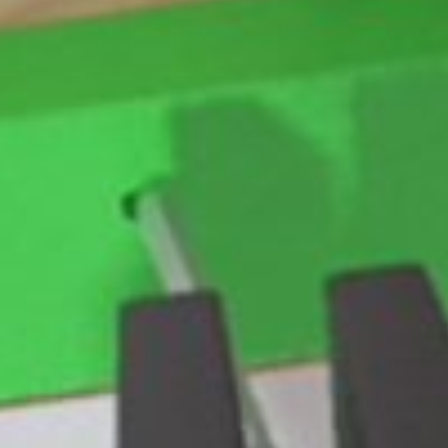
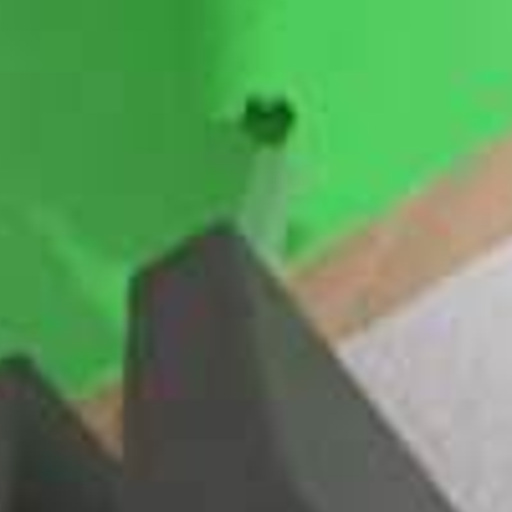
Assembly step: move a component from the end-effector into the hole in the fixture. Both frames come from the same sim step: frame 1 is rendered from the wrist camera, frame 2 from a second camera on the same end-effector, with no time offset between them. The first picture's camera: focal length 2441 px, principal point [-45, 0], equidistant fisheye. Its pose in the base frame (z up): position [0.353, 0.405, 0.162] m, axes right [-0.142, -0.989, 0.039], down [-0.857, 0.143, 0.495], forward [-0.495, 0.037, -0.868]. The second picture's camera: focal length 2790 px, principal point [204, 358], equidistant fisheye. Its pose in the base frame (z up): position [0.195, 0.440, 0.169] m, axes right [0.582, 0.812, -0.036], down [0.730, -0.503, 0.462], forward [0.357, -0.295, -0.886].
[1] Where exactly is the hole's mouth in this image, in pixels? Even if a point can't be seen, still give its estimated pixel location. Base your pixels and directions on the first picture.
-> [143, 204]

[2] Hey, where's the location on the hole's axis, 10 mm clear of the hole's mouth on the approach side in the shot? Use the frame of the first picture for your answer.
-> [157, 282]

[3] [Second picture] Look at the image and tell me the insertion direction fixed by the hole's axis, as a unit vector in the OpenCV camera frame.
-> [0.04, -0.46, 0.89]

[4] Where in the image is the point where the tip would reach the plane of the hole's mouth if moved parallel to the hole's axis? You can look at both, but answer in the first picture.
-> [150, 182]

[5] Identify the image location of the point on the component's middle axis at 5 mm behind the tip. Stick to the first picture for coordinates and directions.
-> [170, 244]

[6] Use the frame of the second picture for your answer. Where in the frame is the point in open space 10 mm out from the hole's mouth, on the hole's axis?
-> [265, 185]

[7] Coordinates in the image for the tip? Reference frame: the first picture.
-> [154, 205]

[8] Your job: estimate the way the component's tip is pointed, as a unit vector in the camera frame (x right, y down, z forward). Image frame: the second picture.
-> [0.14, -0.51, 0.85]

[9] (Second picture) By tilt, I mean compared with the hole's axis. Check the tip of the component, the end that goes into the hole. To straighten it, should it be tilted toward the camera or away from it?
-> Away from it

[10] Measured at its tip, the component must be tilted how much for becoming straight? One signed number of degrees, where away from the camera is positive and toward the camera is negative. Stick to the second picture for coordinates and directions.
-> +3°

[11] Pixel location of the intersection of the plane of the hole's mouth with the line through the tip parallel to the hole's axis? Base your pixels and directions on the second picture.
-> [275, 148]

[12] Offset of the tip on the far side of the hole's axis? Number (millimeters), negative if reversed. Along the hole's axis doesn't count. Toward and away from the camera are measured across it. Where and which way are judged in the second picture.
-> +2

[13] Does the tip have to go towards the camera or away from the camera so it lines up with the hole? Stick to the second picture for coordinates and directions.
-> Towards

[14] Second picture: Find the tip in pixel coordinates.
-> [275, 168]

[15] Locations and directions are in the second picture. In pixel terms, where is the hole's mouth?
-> [268, 119]

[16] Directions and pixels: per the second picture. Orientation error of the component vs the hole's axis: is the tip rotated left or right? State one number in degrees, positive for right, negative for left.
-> +6

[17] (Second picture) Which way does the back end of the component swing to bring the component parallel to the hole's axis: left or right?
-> Right
